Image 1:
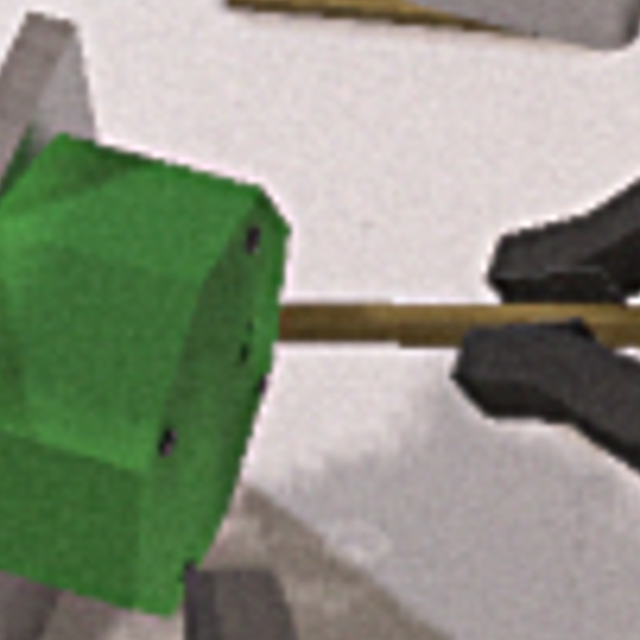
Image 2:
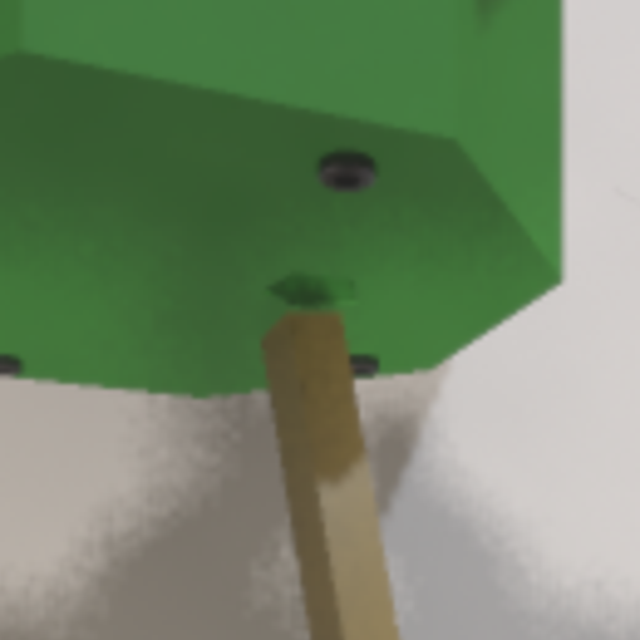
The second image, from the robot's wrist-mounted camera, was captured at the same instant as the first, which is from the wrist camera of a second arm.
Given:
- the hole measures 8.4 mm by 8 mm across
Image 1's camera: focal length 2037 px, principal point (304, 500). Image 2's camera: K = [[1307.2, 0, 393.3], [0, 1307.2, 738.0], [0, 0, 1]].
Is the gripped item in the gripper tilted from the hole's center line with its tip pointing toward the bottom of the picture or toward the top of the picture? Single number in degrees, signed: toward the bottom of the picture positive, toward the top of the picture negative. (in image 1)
14

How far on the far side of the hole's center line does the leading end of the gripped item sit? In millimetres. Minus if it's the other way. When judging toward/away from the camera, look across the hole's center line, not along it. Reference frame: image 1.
-7.7

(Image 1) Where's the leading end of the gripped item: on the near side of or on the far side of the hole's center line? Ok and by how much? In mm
near side, 7.7 mm

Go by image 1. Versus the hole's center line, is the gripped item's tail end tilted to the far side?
no

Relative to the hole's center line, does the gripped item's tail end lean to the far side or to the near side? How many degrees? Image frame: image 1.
near side, 6°

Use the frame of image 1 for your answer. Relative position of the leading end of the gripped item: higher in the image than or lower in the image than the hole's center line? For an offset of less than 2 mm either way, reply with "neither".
higher

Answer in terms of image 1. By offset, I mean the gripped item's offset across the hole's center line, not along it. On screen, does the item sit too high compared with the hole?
Yes
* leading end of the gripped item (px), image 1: (284, 325)
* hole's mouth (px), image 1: (247, 342)
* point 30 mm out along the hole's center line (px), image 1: (422, 391)
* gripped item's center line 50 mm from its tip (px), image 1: (596, 328)
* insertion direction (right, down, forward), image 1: [-0.95, -0.28, 0.16]
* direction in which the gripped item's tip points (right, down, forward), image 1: [-0.96, -0.03, 0.27]
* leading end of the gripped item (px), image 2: (305, 332)
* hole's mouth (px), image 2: (313, 291)
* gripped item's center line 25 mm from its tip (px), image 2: (355, 617)
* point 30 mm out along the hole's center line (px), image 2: (313, 626)
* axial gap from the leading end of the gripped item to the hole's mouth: 6.6 mm
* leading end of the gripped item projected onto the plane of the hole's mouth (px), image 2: (306, 253)
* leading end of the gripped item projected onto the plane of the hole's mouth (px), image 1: (245, 314)

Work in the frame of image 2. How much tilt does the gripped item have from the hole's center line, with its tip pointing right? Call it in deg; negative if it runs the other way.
-9
